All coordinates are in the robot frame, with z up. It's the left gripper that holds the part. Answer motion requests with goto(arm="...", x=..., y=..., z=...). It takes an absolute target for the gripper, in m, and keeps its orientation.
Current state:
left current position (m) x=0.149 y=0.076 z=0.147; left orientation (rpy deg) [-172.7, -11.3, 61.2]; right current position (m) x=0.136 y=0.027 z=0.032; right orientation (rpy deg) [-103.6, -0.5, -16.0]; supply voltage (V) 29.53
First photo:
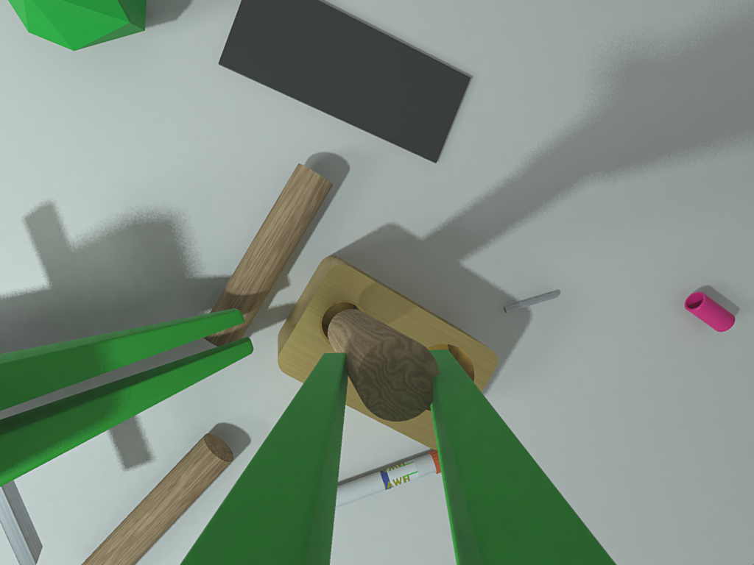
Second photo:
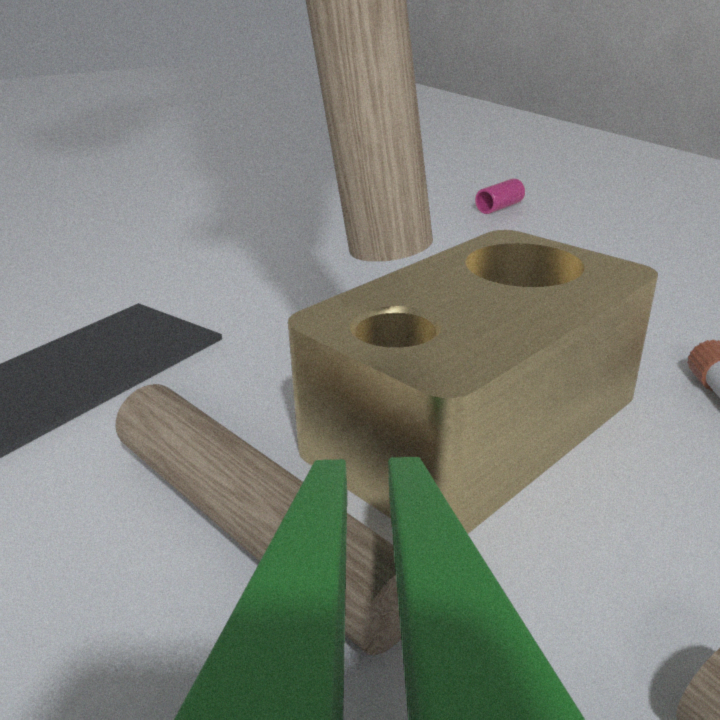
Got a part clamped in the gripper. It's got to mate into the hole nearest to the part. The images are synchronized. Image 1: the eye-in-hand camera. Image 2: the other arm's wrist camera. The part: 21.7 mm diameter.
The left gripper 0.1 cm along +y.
goto(arm="left", x=0.149, y=0.077, z=0.147)
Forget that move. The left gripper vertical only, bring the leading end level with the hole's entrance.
goto(arm="left", x=0.149, y=0.076, z=0.124)
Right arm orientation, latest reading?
[-103.6, -0.5, -16.0]
